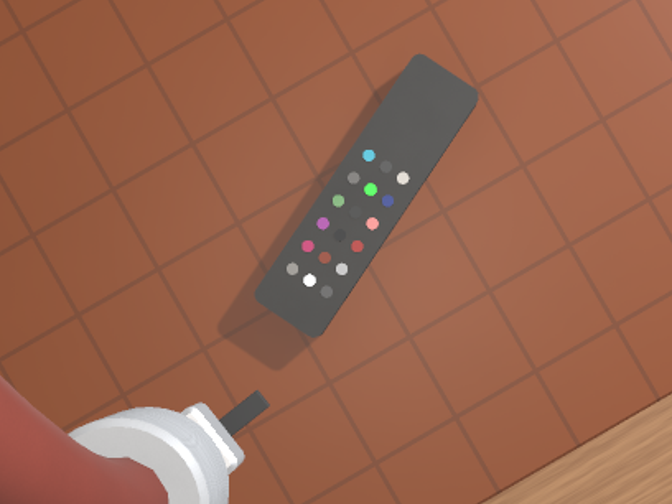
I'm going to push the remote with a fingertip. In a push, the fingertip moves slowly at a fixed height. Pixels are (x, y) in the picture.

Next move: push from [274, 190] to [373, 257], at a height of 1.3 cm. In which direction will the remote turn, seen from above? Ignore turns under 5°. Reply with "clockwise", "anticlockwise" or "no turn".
anticlockwise

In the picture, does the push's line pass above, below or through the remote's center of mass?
Below it
